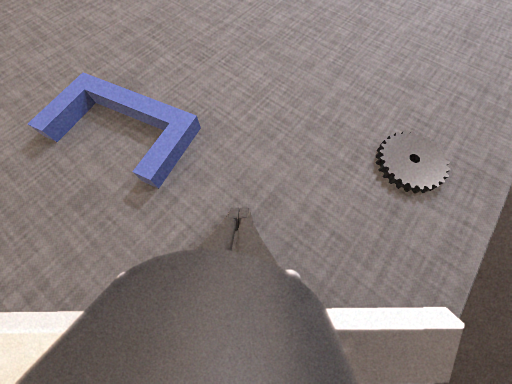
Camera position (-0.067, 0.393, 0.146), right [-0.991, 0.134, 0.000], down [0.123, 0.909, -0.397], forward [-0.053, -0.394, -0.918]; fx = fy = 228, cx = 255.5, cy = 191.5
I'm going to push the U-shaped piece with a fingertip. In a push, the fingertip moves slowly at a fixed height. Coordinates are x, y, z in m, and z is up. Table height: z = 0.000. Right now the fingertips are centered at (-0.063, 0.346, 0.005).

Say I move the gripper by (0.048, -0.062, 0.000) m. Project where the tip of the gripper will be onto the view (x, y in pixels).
(166, 142)

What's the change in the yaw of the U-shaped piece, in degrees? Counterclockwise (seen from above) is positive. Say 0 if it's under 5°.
0

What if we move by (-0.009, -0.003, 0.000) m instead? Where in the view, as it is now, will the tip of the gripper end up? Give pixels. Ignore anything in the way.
(253, 207)
